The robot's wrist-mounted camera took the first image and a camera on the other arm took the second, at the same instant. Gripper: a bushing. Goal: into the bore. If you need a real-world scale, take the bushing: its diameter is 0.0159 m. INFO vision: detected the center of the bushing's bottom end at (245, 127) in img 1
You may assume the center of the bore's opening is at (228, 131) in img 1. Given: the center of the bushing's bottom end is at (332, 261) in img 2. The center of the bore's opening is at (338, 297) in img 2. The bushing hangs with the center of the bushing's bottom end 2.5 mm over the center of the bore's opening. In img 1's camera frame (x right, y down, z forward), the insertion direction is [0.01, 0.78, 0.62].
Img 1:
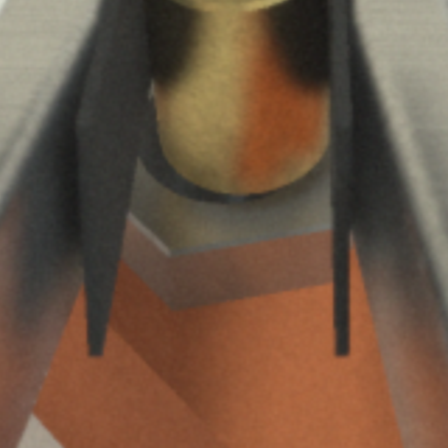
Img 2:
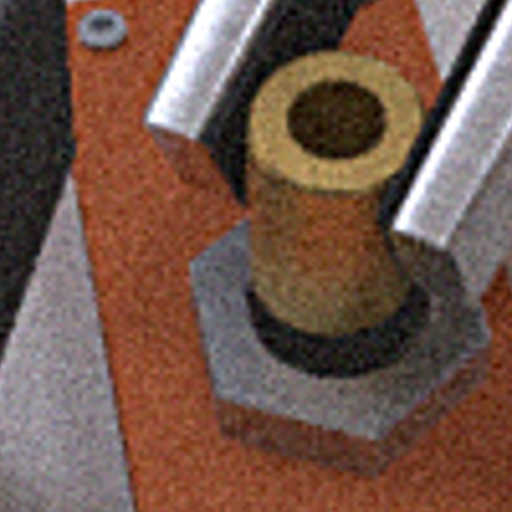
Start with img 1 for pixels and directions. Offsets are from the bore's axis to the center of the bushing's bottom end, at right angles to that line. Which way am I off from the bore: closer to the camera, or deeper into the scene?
Closer to the camera.
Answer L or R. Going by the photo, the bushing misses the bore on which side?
R
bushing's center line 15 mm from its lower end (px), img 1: (237, 10)
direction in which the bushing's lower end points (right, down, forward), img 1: [0.02, 0.78, 0.63]
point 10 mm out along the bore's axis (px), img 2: (338, 240)
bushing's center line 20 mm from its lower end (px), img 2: (336, 138)
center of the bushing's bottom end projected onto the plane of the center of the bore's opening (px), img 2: (332, 276)
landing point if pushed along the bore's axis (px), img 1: (246, 145)
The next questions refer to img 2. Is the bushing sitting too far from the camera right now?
Yes
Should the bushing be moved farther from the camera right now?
No
